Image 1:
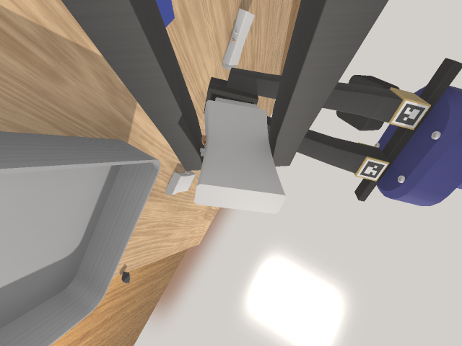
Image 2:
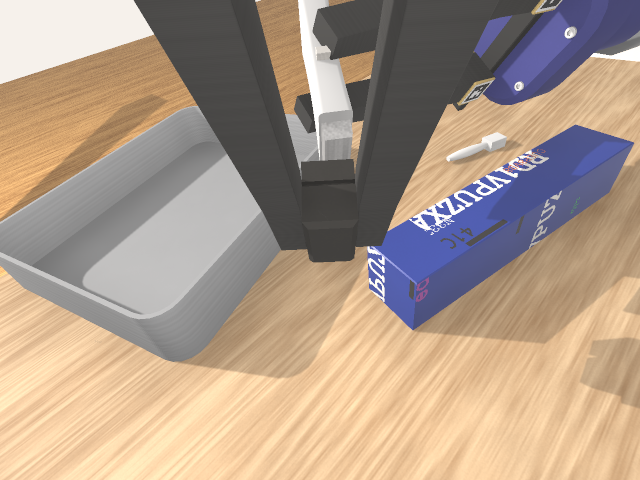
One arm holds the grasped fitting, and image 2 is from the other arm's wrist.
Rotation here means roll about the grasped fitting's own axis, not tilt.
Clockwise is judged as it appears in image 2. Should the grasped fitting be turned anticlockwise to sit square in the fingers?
No
